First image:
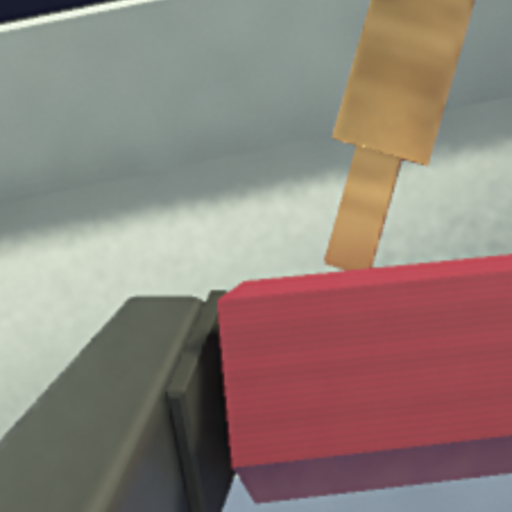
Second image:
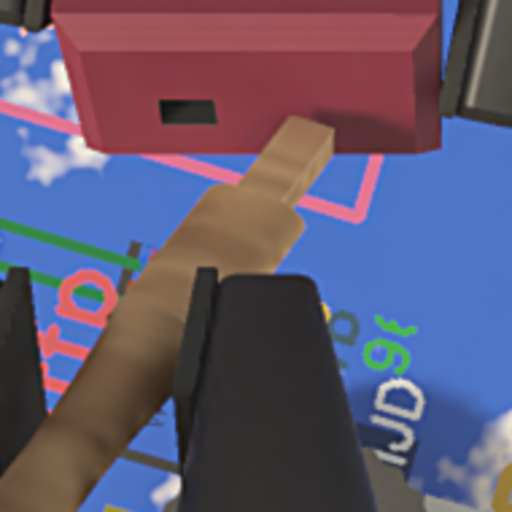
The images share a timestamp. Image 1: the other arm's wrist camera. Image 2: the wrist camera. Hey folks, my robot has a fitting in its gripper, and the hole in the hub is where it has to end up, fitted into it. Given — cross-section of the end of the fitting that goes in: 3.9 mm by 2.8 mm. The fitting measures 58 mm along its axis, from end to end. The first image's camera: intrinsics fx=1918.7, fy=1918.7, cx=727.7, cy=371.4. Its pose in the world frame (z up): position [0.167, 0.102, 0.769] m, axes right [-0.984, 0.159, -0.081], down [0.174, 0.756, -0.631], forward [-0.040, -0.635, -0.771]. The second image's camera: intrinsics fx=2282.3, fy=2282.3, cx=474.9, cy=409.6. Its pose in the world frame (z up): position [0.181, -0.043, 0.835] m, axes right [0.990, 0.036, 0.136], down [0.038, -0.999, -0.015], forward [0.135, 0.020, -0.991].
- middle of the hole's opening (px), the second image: (187, 112)
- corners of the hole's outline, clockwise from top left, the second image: (158, 100), (212, 100), (217, 124), (163, 124)
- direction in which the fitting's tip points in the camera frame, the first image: [-0.28, 0.96, 0.02]
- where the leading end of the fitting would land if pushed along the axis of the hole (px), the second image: (314, 110)
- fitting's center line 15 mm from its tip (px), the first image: (392, 106)
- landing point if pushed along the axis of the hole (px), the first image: (349, 295)
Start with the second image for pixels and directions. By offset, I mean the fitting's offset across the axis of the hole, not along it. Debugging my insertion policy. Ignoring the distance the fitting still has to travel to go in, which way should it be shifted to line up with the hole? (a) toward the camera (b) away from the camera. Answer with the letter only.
b
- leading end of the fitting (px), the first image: (346, 270)
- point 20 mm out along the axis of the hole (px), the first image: (443, 74)
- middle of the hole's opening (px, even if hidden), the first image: (469, 284)
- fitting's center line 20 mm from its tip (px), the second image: (202, 280)
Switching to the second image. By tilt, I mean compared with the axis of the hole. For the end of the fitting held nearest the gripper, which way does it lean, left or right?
left
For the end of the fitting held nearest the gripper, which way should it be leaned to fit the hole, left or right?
right
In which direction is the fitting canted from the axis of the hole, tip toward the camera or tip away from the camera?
away
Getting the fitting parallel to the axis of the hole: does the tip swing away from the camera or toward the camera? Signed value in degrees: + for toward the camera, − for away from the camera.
15
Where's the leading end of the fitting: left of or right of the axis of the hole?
right
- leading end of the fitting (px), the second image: (313, 133)
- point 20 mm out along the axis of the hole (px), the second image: (171, 320)
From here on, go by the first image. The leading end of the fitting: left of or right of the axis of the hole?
left
